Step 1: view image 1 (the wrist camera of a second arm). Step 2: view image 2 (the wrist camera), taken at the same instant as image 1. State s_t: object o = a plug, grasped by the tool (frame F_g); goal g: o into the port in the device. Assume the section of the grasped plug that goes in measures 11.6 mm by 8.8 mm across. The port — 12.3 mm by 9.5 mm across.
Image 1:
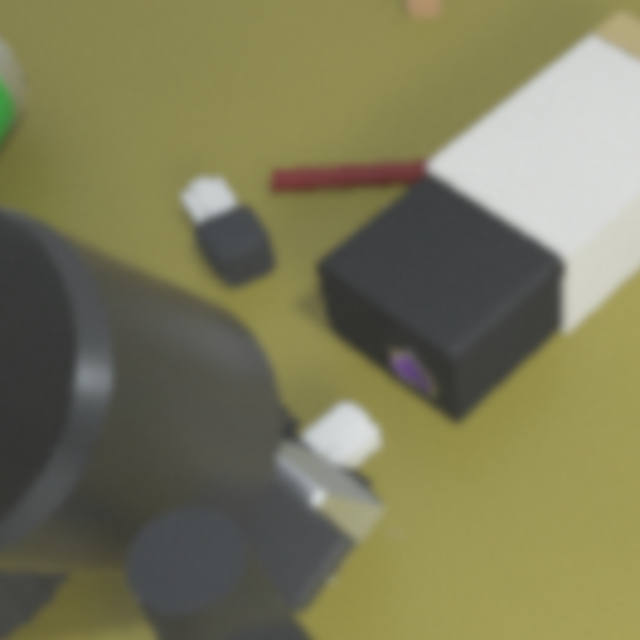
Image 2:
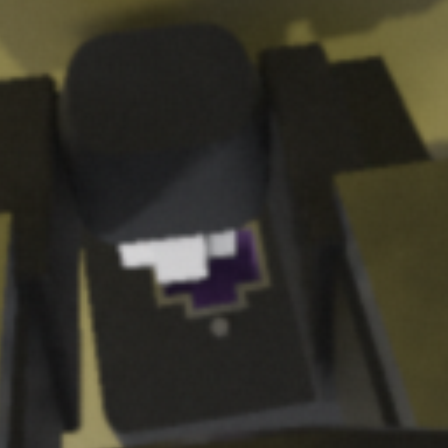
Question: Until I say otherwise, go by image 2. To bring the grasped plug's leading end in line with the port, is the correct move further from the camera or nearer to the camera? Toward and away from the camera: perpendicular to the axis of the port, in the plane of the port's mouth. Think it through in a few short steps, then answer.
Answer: Image 2: tip at [176, 232], port at [208, 263]
Image 1: tip at [362, 422], port at [412, 373]
Let g be the gap along the axis, d the offset away from image 2's camera, and s the offset to the right in image 2
s ≈ -3.0 mm
In image 2 it looks 3.7 mm out along the axis: 0.35 g + 0.94 d + 0.03 s = 3.7
In image 1 it looks 17.0 mm out along the axis: 0.92 g + 0.33 d + 0.19 s = 17.0
Solving: g = 20.4 mm, d = -3.6 mm
Answer: Further
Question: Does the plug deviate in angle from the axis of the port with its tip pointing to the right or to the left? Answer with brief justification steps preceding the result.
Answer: Tip at [176, 232]
30 mm back along its center line: [160, 98]
If it were straight, that would be at [150, 99]
The difference has a component of 10.3 px to the right
At about 11.96 px/mm, that's 10.3 / 11.96 = 0.9 mm
Its tail end leans asin(0.9 / 30) = 2° that way, so its tip points to the left
Answer: Left
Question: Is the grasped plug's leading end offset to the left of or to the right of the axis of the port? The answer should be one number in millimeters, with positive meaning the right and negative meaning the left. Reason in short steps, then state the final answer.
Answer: Tip at [176, 232], port at [208, 263]
Gap along the axis ≈ 20.3 mm
Pushed straight in, it lands at [188, 292]
Its miss has a component of 24.3 px to the left
Scale that way ≈ 8.06 px/mm
Offset = 24.3 / 8.06 = 3.0 mm
Answer: -3.0
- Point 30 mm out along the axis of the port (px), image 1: [327, 449]
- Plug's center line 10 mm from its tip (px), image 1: [332, 448]
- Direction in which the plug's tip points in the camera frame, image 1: [0.67, -0.63, 0.39]
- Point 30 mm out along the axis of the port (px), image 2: [193, 161]
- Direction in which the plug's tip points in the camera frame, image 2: [0.04, 0.60, 0.80]
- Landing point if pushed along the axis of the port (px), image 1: [420, 371]
